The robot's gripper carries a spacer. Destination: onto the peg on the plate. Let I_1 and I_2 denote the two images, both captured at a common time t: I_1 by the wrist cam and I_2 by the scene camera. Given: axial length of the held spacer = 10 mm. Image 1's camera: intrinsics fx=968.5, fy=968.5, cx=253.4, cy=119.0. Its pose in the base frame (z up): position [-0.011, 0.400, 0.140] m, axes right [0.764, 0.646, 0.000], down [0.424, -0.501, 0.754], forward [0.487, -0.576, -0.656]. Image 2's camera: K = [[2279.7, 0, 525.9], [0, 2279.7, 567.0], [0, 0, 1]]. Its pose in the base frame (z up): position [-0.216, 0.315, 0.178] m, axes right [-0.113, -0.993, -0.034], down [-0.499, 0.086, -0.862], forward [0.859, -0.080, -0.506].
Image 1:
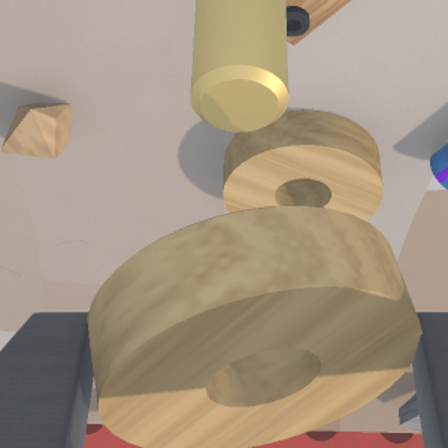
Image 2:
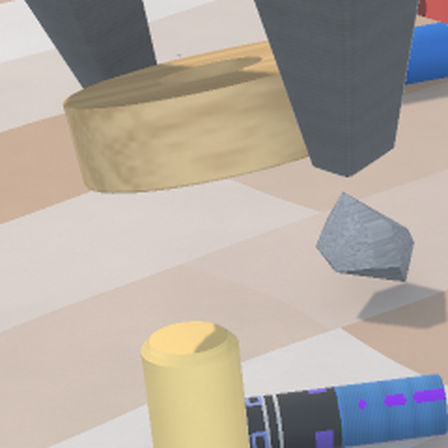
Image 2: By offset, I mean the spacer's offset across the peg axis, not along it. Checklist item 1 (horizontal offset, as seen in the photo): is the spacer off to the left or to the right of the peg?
Right
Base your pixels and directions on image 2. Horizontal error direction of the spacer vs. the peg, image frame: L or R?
R
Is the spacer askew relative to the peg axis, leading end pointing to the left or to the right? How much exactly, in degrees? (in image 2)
Right, 7.7°
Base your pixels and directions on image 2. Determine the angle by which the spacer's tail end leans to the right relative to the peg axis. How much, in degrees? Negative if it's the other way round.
-7.7
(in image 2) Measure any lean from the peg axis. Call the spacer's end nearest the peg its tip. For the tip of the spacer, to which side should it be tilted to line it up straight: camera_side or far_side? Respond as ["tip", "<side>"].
["tip", "far_side"]
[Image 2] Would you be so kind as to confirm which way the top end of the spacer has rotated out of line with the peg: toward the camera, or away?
Away
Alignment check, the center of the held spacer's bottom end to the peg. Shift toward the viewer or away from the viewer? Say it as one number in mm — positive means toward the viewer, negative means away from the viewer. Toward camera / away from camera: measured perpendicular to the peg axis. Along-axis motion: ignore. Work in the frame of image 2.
6.5
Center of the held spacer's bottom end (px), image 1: (243, 299)
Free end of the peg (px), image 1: (239, 106)
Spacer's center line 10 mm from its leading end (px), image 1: (263, 377)
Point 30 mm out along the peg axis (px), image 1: (236, 326)
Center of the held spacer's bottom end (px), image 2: (230, 152)
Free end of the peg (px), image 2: (188, 337)
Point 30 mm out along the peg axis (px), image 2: (160, 103)
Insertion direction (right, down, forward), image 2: [0.03, 0.86, 0.51]
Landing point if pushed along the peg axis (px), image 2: (246, 310)
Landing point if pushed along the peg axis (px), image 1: (244, 157)
